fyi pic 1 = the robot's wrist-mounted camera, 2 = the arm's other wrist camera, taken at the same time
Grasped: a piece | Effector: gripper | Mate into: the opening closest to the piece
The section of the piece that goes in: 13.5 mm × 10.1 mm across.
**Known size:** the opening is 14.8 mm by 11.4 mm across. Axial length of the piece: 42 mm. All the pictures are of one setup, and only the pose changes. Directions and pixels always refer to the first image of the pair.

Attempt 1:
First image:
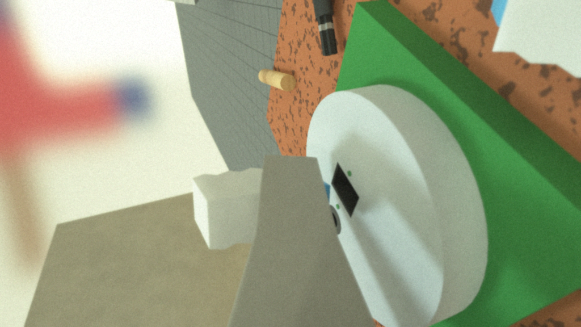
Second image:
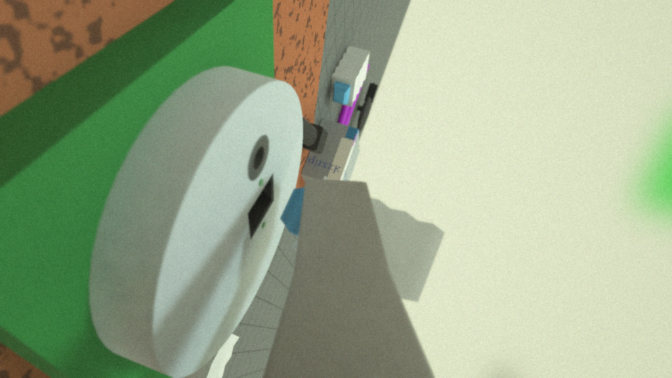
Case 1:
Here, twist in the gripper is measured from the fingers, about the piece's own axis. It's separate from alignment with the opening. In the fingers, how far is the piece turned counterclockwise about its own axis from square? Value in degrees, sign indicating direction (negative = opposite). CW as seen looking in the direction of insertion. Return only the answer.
30

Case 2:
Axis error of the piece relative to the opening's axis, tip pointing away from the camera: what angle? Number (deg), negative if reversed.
8

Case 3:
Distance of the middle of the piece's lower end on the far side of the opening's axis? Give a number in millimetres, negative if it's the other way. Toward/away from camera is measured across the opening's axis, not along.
2.1
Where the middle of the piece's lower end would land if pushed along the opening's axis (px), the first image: (340, 185)

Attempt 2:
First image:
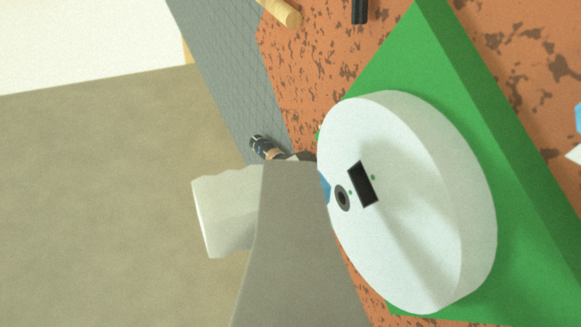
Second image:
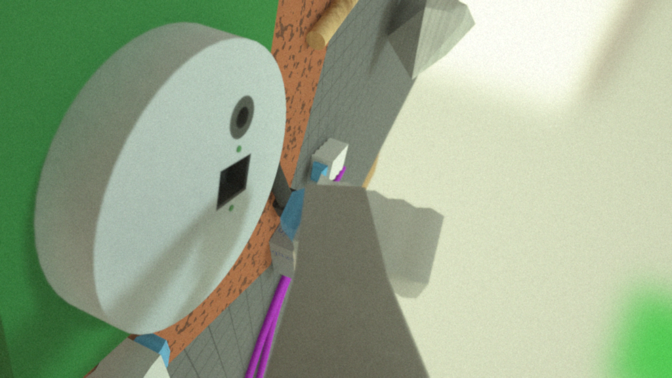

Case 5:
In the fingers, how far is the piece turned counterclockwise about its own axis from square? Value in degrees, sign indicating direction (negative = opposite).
13

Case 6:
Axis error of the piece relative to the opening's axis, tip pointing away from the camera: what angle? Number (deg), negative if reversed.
-2

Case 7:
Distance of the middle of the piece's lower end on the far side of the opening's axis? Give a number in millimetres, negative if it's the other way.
-4.2
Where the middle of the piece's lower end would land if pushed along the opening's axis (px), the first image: (363, 172)
